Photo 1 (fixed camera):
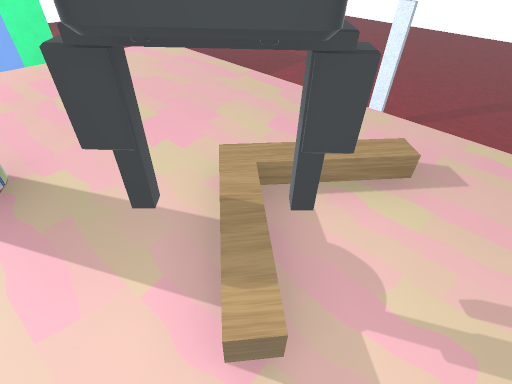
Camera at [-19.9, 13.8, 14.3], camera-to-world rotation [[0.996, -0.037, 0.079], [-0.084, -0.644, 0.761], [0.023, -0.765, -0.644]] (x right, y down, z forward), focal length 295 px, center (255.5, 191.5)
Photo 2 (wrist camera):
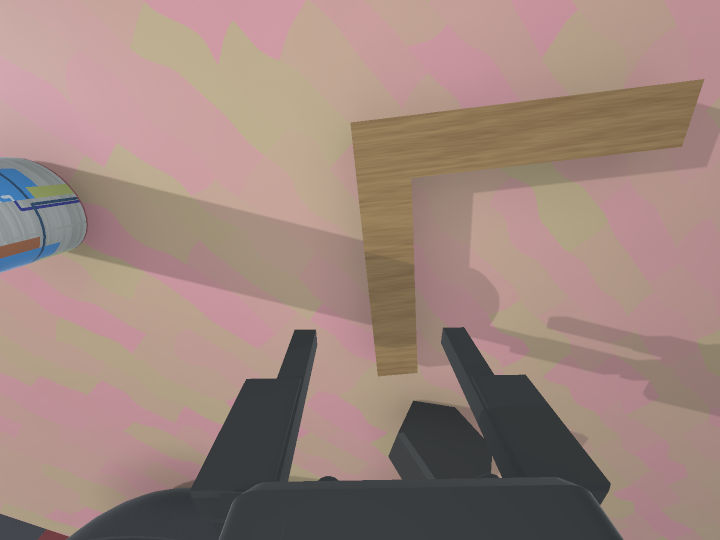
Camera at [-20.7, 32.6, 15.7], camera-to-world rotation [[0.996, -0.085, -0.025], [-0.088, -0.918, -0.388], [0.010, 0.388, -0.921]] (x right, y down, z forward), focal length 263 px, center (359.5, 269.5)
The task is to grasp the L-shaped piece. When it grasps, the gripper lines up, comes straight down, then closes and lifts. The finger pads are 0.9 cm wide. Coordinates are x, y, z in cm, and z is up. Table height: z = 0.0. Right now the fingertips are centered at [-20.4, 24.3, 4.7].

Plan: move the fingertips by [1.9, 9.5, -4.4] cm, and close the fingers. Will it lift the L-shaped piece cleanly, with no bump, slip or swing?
No.

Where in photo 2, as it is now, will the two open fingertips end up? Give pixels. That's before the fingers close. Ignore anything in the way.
[337, 130] and [459, 128]

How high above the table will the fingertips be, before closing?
0.4 cm
